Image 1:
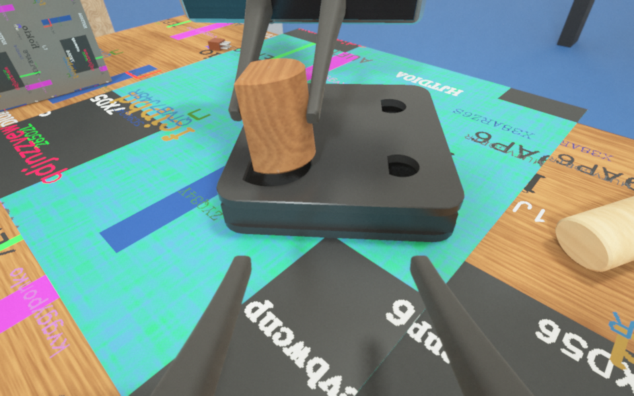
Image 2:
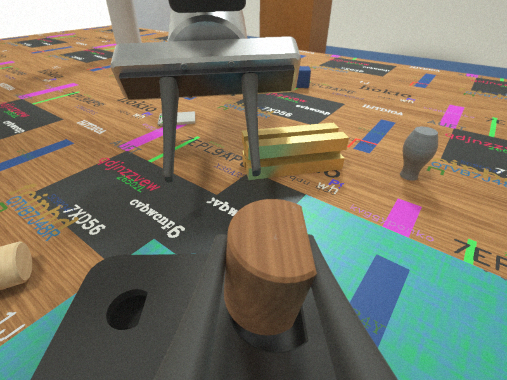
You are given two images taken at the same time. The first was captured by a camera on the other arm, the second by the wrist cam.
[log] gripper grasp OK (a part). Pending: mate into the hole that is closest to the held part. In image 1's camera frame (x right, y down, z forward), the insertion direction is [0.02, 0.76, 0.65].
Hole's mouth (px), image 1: [273, 161]
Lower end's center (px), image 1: [280, 156]
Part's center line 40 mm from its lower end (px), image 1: [264, 71]
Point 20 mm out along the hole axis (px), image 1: [269, 125]
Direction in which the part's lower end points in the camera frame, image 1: [0.11, 0.82, 0.56]
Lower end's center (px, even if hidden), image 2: [264, 294]
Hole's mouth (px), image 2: [274, 305]
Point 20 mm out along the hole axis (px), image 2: [276, 276]
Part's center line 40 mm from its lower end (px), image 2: [279, 235]
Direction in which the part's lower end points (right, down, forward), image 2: [-0.10, 0.73, 0.68]
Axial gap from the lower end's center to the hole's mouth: 4.6 mm
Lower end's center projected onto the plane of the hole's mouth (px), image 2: [264, 300]
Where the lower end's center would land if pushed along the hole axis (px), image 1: [281, 164]
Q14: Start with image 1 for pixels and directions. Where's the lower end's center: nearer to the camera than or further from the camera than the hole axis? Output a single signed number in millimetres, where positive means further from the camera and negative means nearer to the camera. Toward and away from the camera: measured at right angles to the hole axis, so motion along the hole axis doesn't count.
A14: -3.3
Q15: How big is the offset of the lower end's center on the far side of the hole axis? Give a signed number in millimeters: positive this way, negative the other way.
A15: -3.3
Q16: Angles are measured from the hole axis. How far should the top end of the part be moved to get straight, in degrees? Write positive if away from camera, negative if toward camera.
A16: -7°
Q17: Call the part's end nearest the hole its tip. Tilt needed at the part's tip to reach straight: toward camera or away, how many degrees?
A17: Away, 7°
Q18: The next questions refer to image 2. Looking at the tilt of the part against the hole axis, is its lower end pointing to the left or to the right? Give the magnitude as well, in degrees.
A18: Left, 6°
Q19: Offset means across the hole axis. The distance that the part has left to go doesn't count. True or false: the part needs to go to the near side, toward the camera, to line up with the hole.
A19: True
